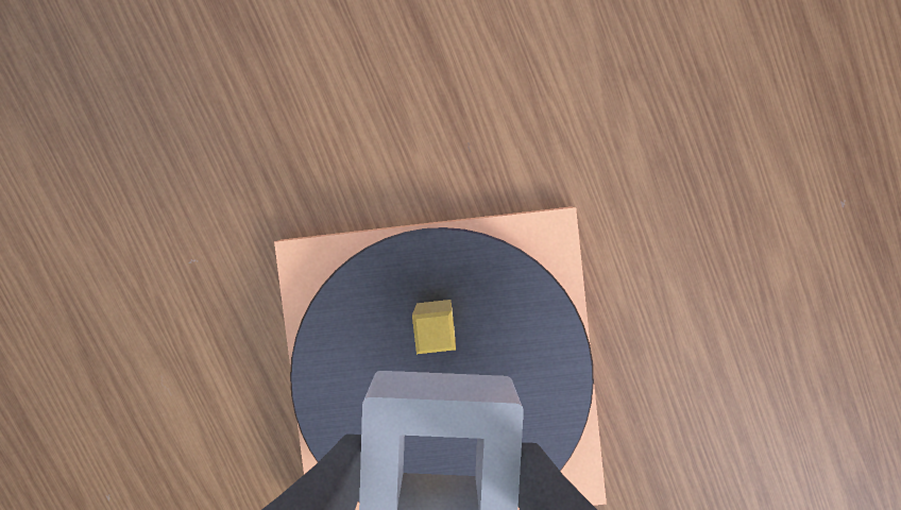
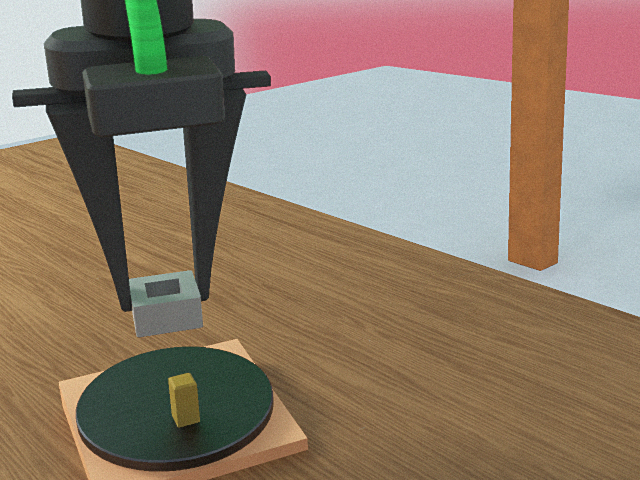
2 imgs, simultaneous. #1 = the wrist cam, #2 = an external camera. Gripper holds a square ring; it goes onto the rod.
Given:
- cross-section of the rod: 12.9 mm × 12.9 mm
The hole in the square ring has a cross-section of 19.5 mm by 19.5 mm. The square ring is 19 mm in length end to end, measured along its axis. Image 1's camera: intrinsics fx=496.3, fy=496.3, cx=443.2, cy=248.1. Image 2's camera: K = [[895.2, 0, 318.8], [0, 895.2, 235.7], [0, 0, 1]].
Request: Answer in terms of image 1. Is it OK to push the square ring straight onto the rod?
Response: No. Tilt the square ring's rear end 2° to the near side, pivoting on its leading end. Roll it 9° counterclockwise, as seen from its rear end. Shift the square ring 4.2 mm left and 22.6 mm to the near side. Then guide it straight on.
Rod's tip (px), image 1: (433, 333)
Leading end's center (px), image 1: (440, 439)
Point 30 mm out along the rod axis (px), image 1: (430, 357)
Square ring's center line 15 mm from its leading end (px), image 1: (440, 468)
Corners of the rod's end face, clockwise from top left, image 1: (415, 319), (448, 315), (451, 347), (419, 351)
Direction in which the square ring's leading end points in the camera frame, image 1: [0.00, -0.08, 1.00]
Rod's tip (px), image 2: (182, 379)
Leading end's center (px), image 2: (166, 317)
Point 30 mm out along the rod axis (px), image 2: (177, 333)
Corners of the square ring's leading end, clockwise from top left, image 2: (131, 308), (194, 299), (203, 327), (136, 338)
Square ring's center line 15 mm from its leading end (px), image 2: (164, 294)
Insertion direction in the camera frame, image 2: [0.01, 0.91, 0.42]
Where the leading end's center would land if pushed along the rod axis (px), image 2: (170, 359)
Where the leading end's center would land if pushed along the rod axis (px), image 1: (441, 403)
